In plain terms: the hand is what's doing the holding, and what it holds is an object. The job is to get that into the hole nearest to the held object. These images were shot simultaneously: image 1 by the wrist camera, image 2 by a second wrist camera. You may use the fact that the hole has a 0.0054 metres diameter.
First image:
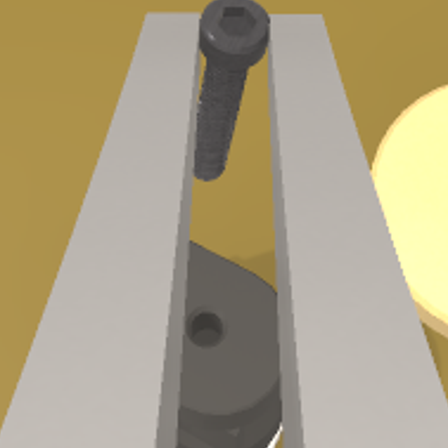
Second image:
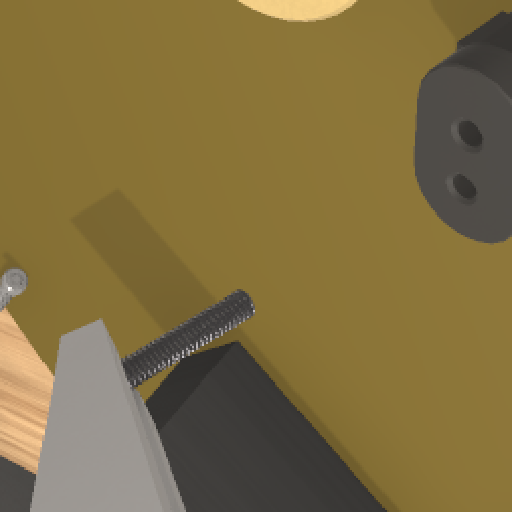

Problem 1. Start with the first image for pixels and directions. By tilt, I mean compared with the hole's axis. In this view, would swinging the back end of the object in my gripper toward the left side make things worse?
No
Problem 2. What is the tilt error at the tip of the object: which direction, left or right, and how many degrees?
Left, 6°
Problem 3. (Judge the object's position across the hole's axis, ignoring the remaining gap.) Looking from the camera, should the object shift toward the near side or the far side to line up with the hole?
Far side
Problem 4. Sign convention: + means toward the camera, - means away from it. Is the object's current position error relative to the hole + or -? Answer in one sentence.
The error is +.
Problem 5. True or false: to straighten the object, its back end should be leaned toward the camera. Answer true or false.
false
